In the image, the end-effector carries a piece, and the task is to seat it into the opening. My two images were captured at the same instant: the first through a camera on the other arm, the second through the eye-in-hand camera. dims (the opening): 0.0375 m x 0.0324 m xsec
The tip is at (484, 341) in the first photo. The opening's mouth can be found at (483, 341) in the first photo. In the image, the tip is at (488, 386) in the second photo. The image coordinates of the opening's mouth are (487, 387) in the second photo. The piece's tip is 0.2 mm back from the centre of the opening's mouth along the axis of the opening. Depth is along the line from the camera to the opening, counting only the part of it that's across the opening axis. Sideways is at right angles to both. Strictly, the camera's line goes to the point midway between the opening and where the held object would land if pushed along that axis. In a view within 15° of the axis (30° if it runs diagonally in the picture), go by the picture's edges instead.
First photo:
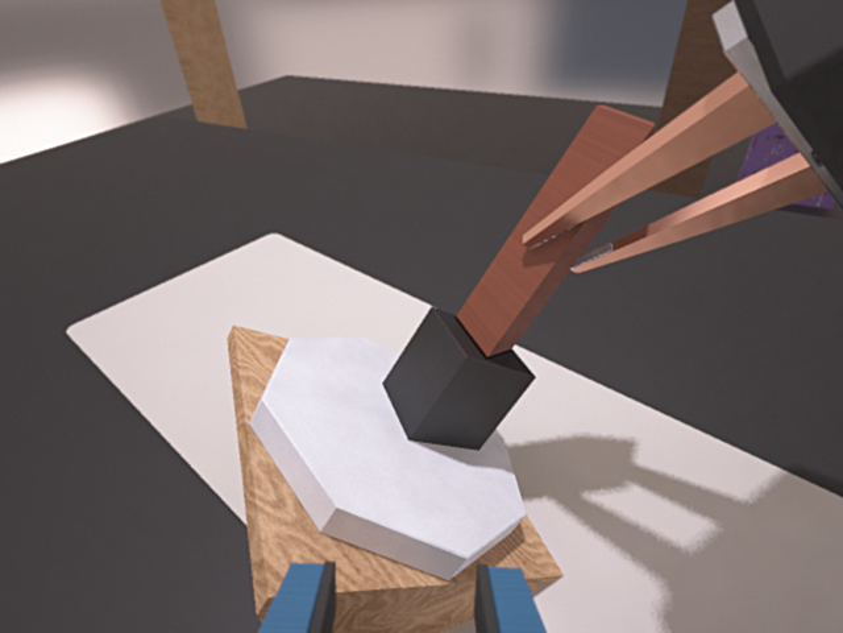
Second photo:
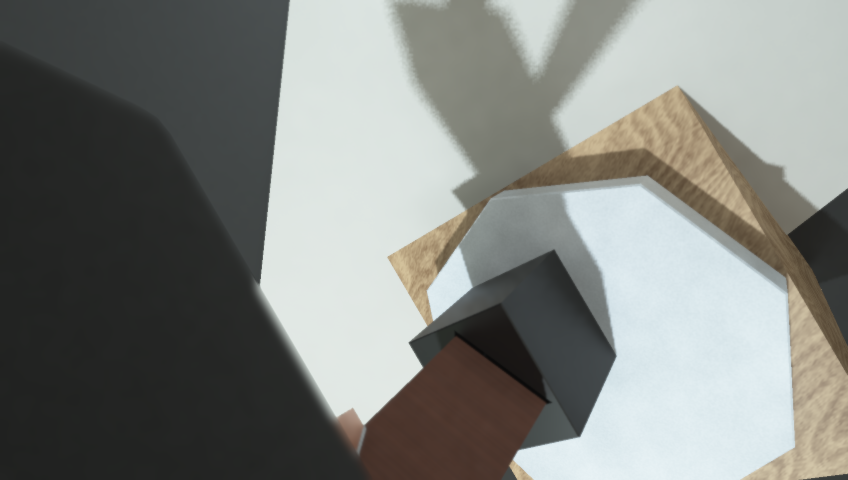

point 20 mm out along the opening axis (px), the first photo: (506, 309)
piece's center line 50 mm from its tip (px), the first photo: (543, 258)
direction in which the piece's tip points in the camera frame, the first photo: [-0.51, 0.79, 0.34]
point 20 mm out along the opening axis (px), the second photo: (459, 422)
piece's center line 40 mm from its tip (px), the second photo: (426, 465)
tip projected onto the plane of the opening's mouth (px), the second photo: (488, 386)
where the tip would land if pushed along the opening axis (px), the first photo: (484, 341)
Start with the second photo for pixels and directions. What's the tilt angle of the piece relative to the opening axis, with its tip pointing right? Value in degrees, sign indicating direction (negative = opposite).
0
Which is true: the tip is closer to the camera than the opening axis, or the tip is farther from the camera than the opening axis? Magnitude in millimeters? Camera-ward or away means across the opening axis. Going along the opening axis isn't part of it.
closer, 0.4 mm
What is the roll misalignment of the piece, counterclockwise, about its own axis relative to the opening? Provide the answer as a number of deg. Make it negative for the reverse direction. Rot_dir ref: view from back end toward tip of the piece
0
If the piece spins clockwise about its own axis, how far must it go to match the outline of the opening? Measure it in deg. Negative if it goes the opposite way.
0
